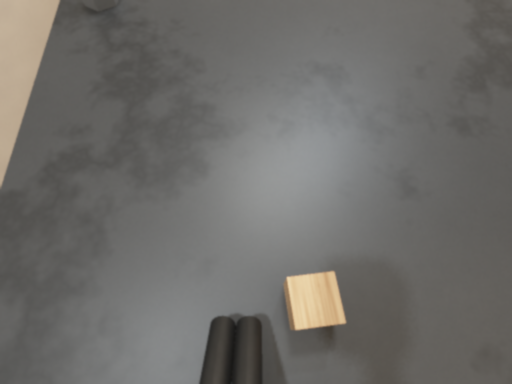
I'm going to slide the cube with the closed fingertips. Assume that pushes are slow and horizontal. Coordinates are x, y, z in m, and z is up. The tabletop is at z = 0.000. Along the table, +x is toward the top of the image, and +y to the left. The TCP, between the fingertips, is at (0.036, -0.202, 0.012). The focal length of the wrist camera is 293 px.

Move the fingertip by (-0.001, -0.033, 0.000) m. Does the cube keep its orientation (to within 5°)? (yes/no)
no

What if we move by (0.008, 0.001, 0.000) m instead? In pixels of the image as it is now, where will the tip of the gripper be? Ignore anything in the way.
(234, 303)

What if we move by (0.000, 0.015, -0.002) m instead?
(201, 323)
